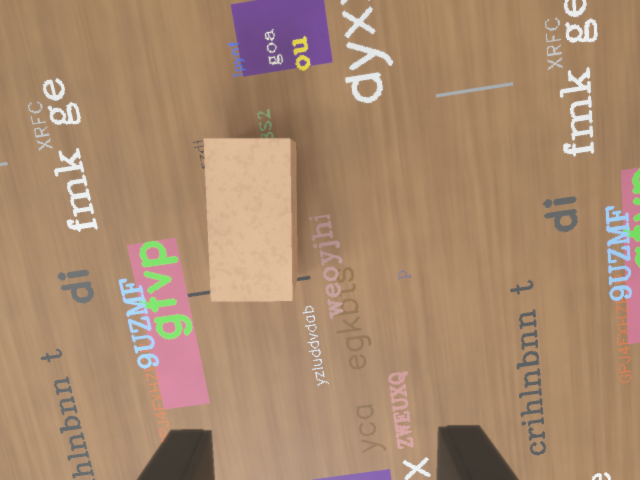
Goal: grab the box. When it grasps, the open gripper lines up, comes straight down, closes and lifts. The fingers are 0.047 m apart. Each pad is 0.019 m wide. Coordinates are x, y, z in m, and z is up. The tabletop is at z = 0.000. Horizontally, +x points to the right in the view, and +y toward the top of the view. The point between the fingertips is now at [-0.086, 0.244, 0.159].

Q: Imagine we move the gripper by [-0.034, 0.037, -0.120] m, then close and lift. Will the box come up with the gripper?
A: Yes
